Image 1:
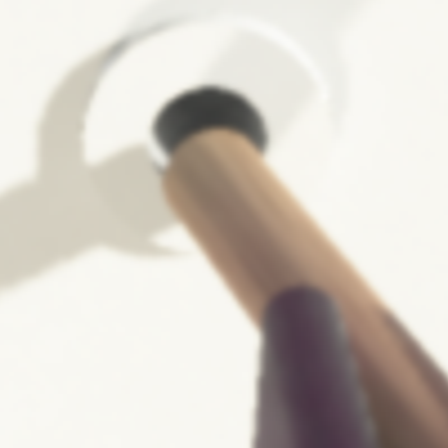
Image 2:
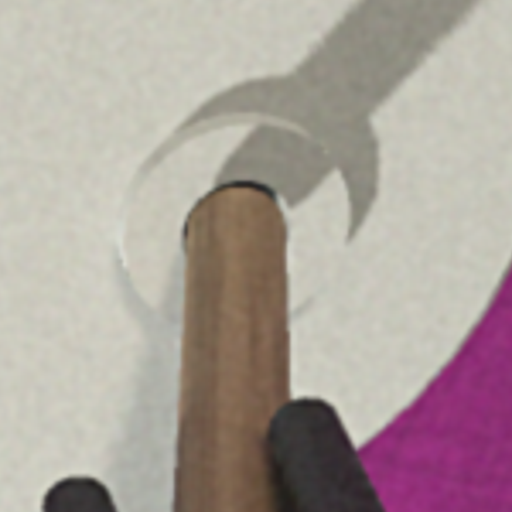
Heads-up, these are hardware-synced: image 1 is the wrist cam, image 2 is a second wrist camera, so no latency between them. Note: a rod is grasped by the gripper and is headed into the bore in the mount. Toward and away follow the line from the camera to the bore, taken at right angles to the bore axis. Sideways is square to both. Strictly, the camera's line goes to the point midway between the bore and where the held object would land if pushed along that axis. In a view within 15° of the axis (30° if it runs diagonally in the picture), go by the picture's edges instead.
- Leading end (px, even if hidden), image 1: (207, 172)
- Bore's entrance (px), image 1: (207, 141)
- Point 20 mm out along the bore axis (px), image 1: (220, 266)
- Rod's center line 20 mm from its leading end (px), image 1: (303, 296)
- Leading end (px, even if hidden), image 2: (236, 222)
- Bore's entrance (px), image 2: (236, 231)
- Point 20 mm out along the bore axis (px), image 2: (310, 355)
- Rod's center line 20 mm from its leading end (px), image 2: (234, 373)
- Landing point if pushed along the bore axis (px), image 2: (230, 213)
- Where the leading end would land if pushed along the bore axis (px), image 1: (206, 163)
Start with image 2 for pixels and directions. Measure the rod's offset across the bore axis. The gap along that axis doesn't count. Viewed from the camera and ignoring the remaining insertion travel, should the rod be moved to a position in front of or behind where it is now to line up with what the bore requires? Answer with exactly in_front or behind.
behind
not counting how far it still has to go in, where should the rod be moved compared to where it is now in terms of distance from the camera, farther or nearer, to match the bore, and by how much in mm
farther, 1.7 mm
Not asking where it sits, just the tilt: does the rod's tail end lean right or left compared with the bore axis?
Left
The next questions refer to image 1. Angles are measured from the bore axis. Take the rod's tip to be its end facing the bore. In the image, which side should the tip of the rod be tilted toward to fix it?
Right
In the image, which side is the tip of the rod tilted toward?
Left
